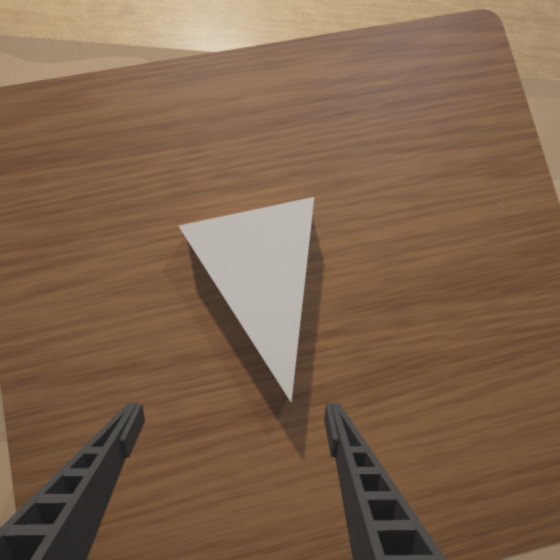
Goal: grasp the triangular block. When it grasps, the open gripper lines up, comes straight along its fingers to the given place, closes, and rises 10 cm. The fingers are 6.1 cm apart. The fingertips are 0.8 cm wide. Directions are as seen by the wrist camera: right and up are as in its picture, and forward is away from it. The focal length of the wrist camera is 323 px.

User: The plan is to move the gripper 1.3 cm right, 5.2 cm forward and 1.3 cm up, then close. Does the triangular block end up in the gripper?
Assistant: No
